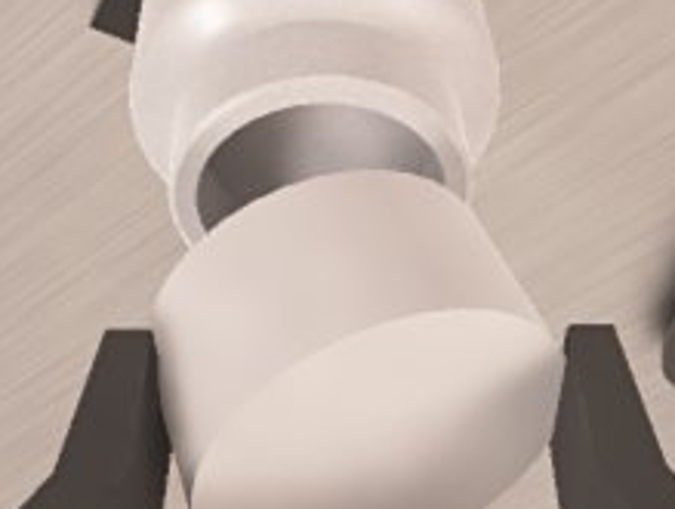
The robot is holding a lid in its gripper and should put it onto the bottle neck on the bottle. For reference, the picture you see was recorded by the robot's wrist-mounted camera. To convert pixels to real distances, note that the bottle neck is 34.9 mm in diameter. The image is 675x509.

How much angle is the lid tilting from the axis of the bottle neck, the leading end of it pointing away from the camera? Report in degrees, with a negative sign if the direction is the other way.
1
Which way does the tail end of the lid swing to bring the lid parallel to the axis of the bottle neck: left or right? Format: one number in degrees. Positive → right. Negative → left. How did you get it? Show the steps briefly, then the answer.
Leading end at [323, 307]
20 mm back along its center line: [388, 452]
If it were straight, that would be at [331, 466]
The difference has a component of 58.1 px right
At about 10.29 px/mm, that's 58.1 / 10.29 = 5.6 mm
Its tail end leans asin(5.6 / 20) = 16° that way, so its leading end points left
Answer: -16
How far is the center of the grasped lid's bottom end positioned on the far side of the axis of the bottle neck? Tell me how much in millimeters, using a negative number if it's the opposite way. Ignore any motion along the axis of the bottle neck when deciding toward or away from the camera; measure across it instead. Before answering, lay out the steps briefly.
Leading end at [323, 307], bottle neck at [322, 200]
Gap along the axis ≈ 10.6 mm
Pushed straight on, it lands at [320, 238]
Its miss has a component of 37.9 px away from the camera
Scale that way ≈ 6.09 px/mm
Offset = 37.9 / 6.09 = 6.2 mm
Answer: 6.2
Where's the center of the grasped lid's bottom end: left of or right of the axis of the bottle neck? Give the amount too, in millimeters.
Left, 0.5 mm
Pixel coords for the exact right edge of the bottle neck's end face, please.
[467, 192]
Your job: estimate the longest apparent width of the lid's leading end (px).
358 px
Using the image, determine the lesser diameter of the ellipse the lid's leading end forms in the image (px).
229 px
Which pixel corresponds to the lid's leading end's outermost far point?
[330, 415]
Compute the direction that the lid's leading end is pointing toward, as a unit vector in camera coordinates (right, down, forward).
[-0.35, -0.60, 0.72]
